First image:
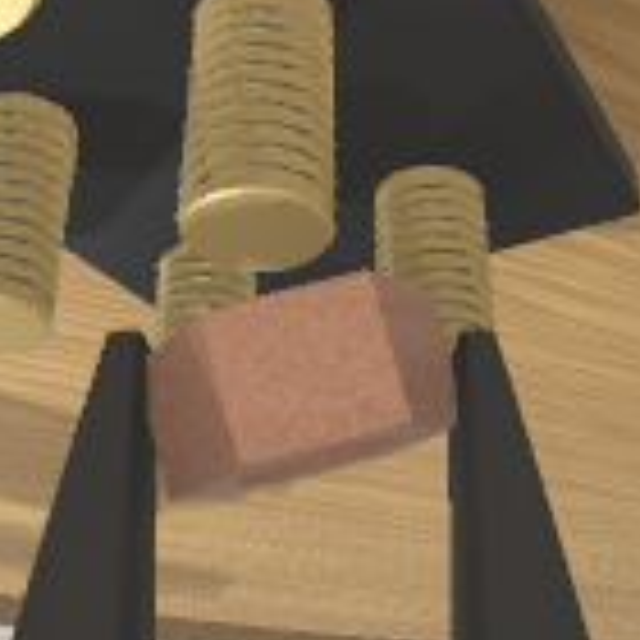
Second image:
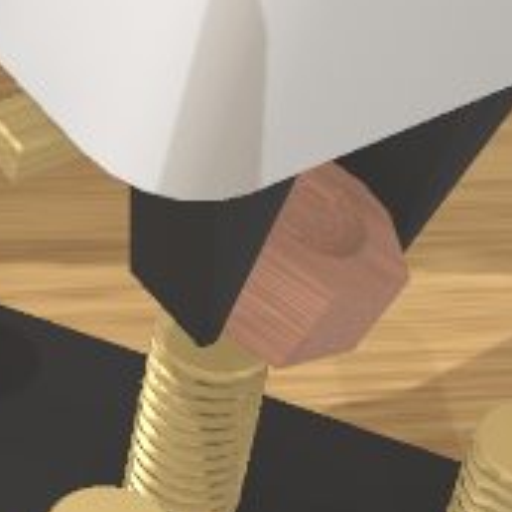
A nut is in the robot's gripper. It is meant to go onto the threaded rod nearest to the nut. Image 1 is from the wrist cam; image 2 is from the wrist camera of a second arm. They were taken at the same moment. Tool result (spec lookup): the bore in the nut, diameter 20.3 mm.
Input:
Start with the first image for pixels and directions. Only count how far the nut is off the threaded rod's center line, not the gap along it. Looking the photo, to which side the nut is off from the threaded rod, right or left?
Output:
Right
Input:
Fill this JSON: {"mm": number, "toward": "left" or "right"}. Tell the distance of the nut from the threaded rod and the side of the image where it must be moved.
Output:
{"mm": 4, "toward": "left"}
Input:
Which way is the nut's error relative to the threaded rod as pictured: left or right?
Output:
Right
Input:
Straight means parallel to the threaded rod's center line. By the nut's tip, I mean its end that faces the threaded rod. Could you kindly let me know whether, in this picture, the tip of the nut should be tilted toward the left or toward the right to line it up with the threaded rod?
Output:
The tip should be tilted toward the right.
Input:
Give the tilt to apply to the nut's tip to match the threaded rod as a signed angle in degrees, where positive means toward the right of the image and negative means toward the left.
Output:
+15.9°
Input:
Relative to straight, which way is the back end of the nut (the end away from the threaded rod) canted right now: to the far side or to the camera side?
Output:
Far side
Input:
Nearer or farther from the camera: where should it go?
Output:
nearer
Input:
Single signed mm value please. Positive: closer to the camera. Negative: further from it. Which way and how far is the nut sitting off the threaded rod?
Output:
-3
